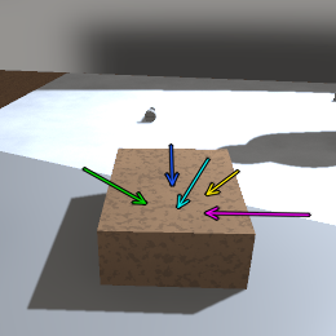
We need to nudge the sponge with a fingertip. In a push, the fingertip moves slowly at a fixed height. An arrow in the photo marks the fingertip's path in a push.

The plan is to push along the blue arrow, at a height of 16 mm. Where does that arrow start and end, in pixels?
From (171, 145) to (172, 184)

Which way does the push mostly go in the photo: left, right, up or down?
down

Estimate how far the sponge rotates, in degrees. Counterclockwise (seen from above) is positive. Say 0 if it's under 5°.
0
